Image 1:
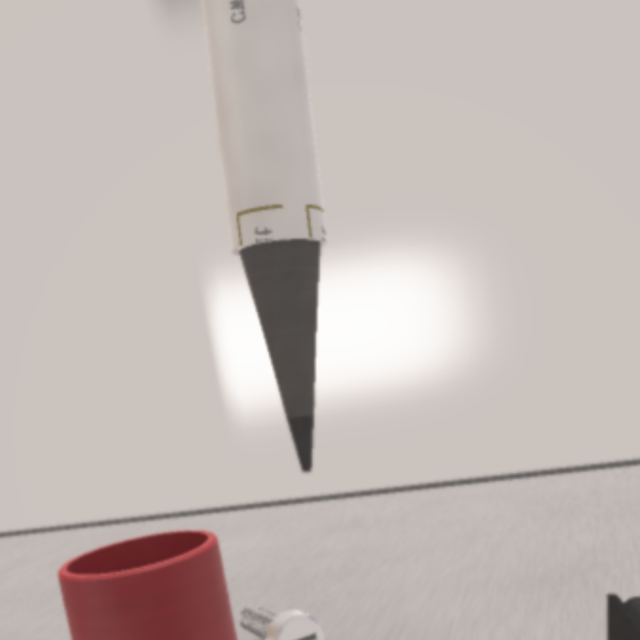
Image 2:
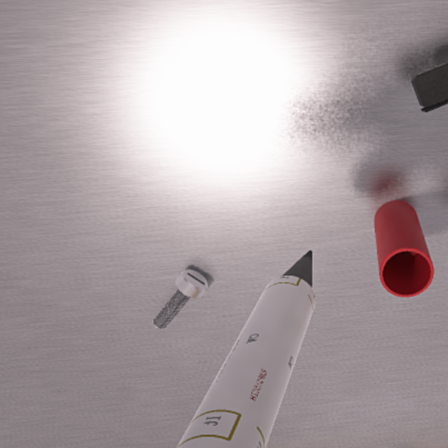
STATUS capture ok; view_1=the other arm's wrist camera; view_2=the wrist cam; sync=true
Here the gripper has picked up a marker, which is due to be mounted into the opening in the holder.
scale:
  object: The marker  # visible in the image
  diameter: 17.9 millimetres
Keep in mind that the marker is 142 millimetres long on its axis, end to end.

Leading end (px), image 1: [307, 472]
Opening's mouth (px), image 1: [138, 551]
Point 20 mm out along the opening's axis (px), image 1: [111, 421]
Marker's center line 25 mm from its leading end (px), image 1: [291, 339]
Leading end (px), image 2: [310, 252]
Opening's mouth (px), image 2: [406, 273]
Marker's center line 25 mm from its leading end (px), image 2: [298, 277]
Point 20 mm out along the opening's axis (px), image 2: [411, 295]
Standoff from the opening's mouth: 2.1 mm
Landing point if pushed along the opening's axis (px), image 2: [310, 250]
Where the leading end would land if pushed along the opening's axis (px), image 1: [309, 482]
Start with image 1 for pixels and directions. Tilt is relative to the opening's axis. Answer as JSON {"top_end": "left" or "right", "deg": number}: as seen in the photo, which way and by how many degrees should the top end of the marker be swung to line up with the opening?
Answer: {"top_end": "left", "deg": 4}
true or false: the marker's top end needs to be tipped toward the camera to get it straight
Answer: true
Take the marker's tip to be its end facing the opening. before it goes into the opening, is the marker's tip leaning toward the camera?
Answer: yes
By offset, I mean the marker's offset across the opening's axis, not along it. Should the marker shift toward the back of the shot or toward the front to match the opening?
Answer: Toward the front
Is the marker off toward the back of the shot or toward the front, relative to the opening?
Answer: Toward the back
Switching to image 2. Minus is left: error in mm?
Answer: -40.3 mm
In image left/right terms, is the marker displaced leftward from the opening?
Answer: Yes
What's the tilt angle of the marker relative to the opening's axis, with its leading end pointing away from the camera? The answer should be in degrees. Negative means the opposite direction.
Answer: 1
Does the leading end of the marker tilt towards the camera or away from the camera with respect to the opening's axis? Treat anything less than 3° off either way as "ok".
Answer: ok
